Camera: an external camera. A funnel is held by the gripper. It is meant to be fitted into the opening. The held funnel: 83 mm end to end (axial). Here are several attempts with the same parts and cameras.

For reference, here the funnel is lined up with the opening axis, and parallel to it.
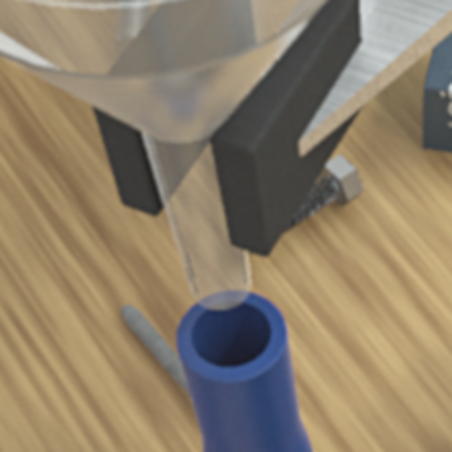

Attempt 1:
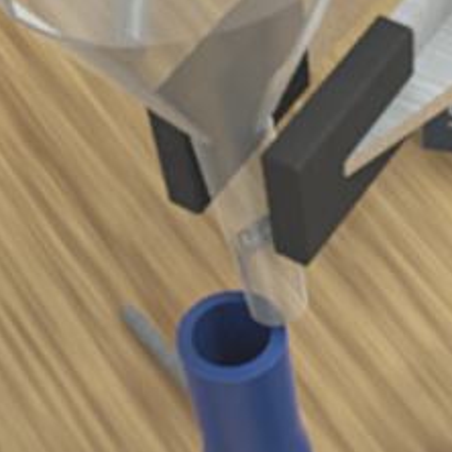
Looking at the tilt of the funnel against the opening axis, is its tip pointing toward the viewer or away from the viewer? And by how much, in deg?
9.5° toward
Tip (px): (279, 304)
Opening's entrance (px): (231, 333)
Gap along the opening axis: 1.8 mm

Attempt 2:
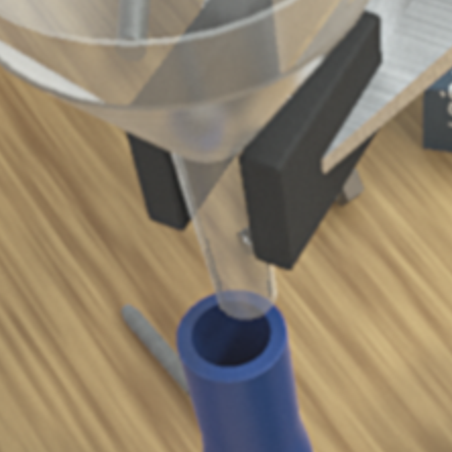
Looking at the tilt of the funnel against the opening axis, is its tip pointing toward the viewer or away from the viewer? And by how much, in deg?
0.4° away
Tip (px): (247, 294)
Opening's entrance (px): (231, 333)
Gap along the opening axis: 8.5 mm

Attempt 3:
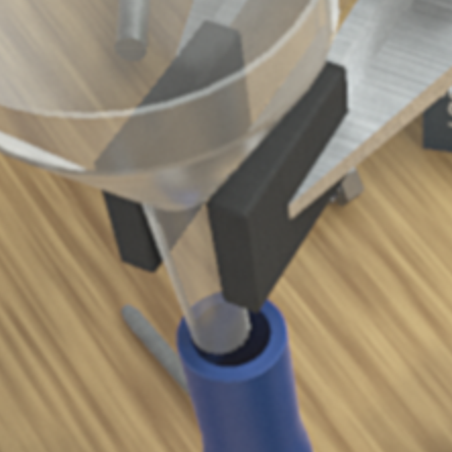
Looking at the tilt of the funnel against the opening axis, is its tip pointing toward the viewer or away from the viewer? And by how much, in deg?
0.8° away
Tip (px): (220, 328)
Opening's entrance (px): (231, 333)
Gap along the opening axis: 0.3 mm
